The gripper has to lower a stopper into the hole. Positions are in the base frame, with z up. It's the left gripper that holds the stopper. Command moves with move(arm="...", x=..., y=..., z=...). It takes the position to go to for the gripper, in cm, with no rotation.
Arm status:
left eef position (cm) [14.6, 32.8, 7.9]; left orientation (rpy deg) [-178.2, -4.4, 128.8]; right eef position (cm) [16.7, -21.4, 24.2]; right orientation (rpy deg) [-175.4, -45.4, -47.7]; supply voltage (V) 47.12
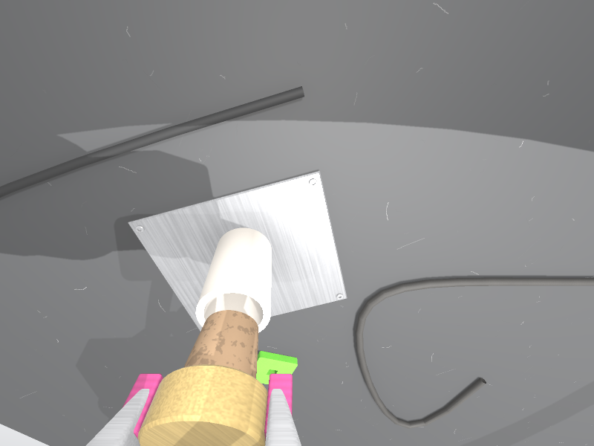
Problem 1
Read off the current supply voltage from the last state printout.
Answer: 47.12 V
